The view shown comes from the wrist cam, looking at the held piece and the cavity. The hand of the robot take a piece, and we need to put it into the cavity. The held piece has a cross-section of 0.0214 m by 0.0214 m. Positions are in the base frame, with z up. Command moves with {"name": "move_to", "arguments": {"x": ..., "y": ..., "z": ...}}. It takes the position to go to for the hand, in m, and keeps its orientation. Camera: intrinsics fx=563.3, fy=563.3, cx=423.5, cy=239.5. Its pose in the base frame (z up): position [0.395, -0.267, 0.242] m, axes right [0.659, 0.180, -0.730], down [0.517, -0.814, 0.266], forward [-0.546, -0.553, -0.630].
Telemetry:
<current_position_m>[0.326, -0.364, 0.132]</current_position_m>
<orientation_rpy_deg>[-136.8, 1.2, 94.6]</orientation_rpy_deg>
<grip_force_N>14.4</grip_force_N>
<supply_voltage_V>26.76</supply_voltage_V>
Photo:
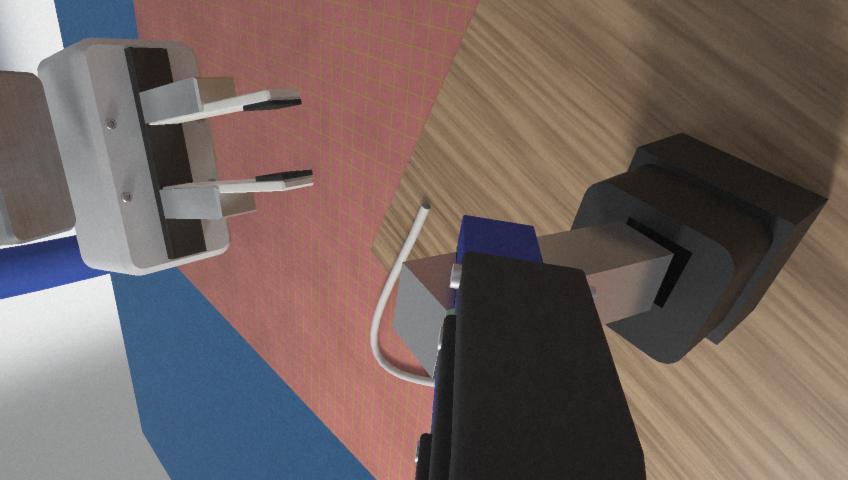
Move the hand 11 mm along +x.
{"name": "move_to", "arguments": {"x": 0.337, "y": -0.364, "z": 0.132}}
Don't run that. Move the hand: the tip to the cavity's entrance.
{"name": "move_to", "arguments": {"x": 0.327, "y": -0.364, "z": 0.127}}
